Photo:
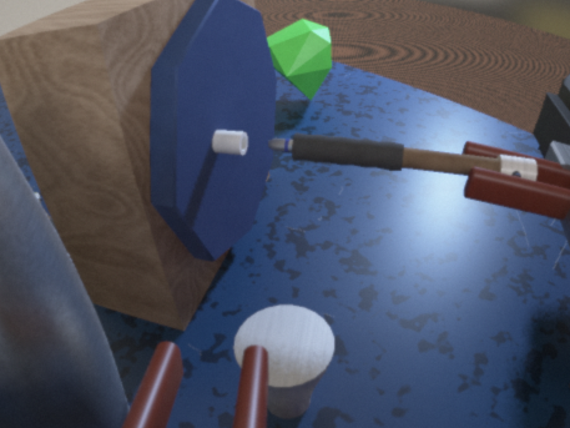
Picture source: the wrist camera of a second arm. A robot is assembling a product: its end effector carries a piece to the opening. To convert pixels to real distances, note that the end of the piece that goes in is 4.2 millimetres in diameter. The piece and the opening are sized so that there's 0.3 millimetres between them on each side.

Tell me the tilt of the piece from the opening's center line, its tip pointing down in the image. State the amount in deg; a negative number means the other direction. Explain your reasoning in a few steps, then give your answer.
Tip at (269, 144)
50 mm back along its center line: (428, 160)
If it were straight, that would be at (428, 160)
The difference has a component of 0.0 px up in the image
At about 3.36 px/mm, that's 0.0 / 3.36 = 0.0 mm
Its tail end leans asin(0.0 / 50) = 0° that way
So: 0
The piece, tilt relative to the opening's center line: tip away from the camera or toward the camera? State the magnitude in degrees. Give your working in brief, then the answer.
If it were straight, the piece would be seen about 73° from end-on
It's seen about 73° from end-on
Its tail end leans 73 - 73 = 0°
So: 0°
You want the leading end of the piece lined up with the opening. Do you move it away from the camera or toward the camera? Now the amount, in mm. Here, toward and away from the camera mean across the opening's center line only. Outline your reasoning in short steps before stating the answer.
Tip at (269, 144), opening at (243, 143)
Gap along the axis ≈ 9.4 mm
Pushed straight in, it lands at (241, 141)
Its miss has a component of 2.3 px toward the camera
Scale that way ≈ 1.08 px/mm
Offset = 2.3 / 1.08 = 2.1 mm
So: 2.1 mm away
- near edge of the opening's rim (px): (241, 143)
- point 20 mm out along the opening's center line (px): (302, 148)
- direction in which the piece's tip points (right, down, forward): [-0.94, -0.12, 0.31]
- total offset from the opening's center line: 2.2 mm
